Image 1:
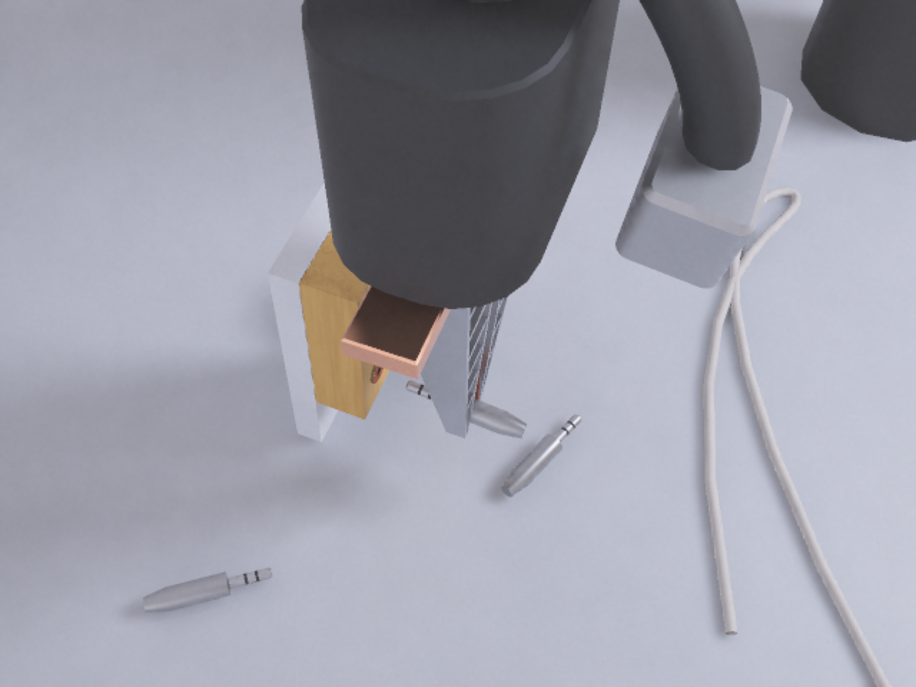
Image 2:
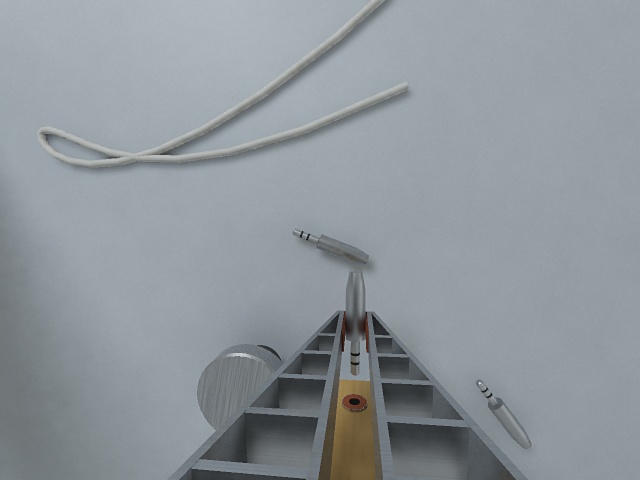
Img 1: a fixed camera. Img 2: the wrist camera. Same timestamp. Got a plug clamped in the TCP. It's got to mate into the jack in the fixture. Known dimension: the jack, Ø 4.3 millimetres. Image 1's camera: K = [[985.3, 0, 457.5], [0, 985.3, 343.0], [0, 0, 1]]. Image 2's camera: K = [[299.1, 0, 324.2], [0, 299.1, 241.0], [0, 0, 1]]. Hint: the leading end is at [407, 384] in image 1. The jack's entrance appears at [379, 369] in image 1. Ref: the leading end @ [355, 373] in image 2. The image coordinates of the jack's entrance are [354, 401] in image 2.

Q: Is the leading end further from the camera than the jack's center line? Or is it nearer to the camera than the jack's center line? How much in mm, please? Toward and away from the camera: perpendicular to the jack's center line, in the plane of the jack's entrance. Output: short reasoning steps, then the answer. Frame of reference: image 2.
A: Image 2: leading end at [355, 373], jack at [354, 401]
Image 1: leading end at [407, 384], jack at [379, 369]
Let g be the gap along the axis, d the offset away from image 2's camera, and s the offset to the right in image 2
s ≈ 0.2 mm
In image 2 it looks 9.5 mm out along the axis: 0.83 g + 0.55 d = 9.5
In image 1 it looks 1.5 mm across the axis (down is positive): 0.48 d + 0.88 s = 1.5
Solving: g = 9.6 mm, d = 2.8 mm
=> Further, 2.8 mm
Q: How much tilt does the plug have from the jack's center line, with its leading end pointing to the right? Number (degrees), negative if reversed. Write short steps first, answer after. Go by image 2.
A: Leading end at [355, 373]
30 mm back along its center line: [355, 297]
If it were straight, that would be at [355, 298]
The difference has a component of 0.5 px to the right
At about 2.63 px/mm, that's 0.5 / 2.63 = 0.2 mm
Its back end leans asin(0.2 / 30) = 0° that way
=> 0
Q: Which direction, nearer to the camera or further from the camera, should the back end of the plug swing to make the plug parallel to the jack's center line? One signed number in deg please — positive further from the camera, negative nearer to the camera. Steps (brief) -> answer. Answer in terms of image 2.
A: Leading end at [355, 373]
30 mm back along its center line: [355, 297]
If it were straight, that would be at [355, 298]
The difference has a component of 1.5 px further from the camera
At about 0.74 px/mm, that's 1.5 / 0.74 = 2.0 mm
Its back end leans asin(2.0 / 30) = 4° that way, so its leading end points nearer to the camera
=> -4
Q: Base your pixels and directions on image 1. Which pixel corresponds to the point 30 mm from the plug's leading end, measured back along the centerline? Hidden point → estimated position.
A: [495, 419]
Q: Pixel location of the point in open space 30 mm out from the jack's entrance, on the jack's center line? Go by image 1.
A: [468, 401]
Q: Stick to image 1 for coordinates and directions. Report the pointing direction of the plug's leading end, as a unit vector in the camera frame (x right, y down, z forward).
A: [-0.93, -0.36, 0.11]
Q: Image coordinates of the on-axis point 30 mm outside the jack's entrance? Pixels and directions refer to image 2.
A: [354, 325]
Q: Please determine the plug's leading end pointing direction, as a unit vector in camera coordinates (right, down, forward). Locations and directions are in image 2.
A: [0.00, 1.00, 0.03]
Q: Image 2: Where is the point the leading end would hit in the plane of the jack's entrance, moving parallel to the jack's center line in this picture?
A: [355, 397]
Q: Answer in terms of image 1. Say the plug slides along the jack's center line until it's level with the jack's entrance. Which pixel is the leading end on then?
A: [379, 374]
